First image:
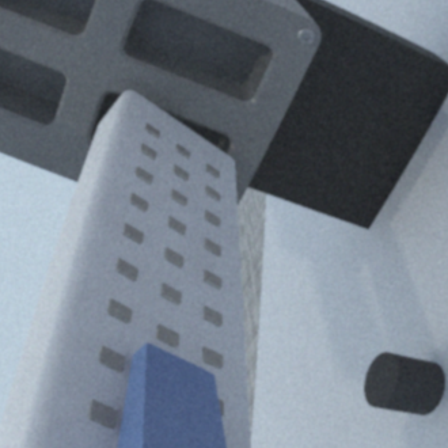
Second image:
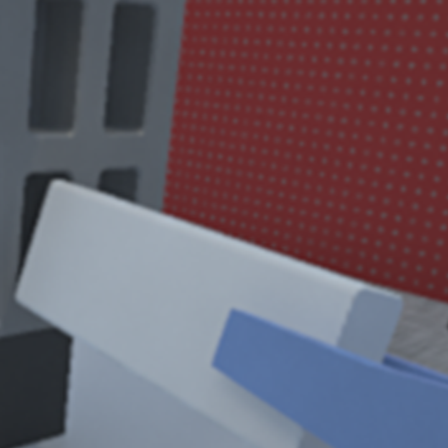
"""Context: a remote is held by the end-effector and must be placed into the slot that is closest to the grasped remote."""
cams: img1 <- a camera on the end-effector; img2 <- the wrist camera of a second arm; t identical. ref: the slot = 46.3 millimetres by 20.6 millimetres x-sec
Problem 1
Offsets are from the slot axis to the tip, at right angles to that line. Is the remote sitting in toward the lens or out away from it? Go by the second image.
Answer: out
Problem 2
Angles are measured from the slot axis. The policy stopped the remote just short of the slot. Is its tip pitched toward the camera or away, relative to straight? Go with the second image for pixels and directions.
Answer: Its tip is pitched away from the camera.
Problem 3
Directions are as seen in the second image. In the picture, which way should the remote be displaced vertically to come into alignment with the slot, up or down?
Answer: Up
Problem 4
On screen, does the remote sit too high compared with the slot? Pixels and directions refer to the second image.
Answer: No
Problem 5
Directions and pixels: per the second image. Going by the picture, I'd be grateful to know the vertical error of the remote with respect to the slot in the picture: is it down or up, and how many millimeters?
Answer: Down, 1.8 mm
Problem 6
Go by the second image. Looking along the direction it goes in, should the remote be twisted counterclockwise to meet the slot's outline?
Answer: Yes.
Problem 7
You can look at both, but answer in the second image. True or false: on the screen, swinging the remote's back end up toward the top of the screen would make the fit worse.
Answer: False
